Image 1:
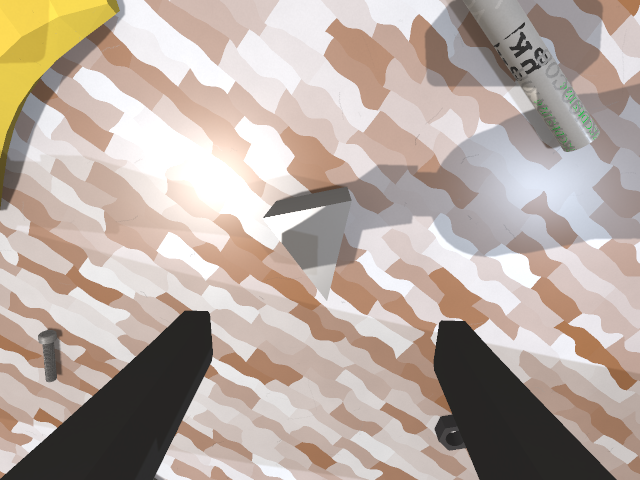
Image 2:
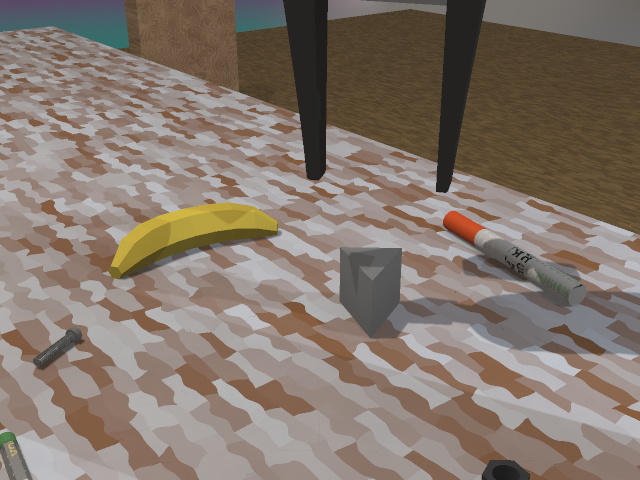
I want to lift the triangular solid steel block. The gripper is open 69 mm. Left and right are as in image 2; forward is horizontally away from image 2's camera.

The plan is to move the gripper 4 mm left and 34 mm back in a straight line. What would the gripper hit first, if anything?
Nothing
